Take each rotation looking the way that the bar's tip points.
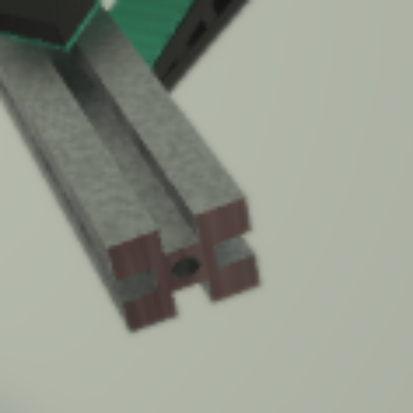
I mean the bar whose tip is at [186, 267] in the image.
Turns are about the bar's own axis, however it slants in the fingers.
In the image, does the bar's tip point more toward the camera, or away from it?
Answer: Toward
